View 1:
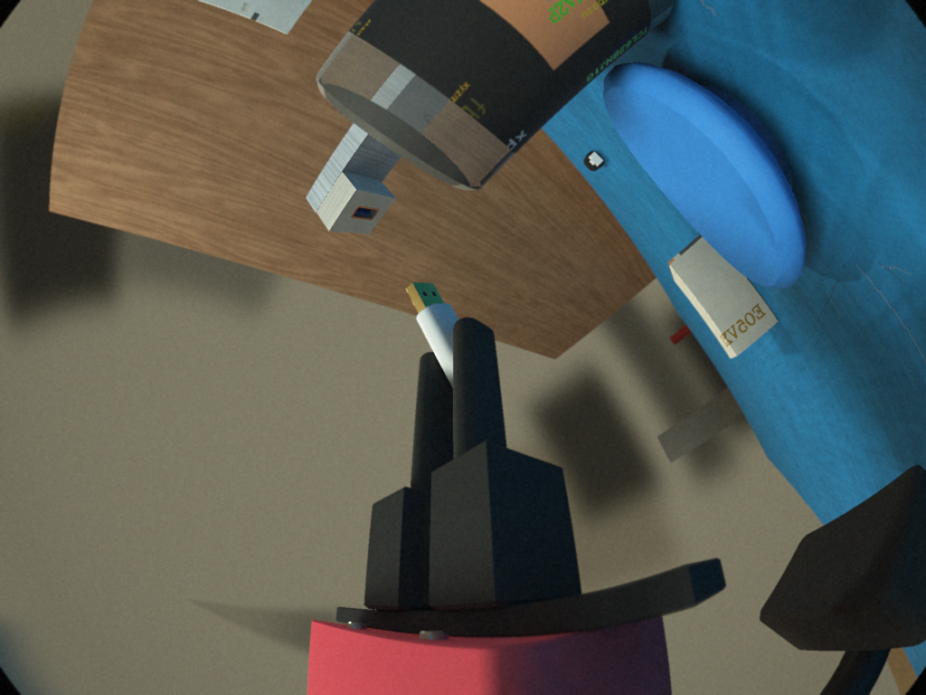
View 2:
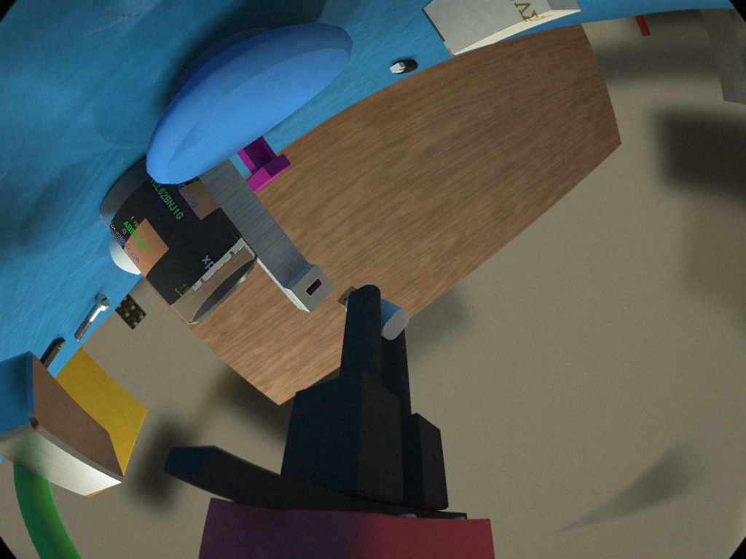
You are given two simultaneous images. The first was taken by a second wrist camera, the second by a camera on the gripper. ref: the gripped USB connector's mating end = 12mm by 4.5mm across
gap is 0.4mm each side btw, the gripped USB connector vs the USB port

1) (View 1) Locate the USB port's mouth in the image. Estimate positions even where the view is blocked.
(365, 213)
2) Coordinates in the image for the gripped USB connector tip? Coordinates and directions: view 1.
(419, 285)
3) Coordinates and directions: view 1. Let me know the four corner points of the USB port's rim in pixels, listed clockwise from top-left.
(358, 207), (378, 210), (371, 218), (352, 216)
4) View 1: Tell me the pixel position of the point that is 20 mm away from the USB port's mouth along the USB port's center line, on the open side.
(388, 243)
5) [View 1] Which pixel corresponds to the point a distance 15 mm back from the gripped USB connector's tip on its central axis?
(436, 317)
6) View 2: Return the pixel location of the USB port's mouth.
(314, 287)
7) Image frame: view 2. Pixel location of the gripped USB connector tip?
(345, 295)
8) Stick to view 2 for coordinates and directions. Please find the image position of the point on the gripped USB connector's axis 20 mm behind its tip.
(364, 306)
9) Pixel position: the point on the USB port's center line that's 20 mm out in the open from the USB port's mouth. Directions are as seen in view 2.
(327, 289)
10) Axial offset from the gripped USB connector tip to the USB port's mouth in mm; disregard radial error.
44 mm
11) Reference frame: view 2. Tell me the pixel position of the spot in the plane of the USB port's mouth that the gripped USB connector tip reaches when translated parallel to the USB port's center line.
(313, 288)
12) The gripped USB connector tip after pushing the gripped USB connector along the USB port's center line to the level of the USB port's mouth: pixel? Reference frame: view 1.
(364, 213)
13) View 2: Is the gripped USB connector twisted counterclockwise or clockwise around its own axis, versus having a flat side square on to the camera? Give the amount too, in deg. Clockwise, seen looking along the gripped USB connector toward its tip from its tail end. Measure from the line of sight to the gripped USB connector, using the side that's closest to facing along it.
15° clockwise
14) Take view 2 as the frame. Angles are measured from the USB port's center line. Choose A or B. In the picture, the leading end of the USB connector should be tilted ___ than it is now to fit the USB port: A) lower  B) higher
A
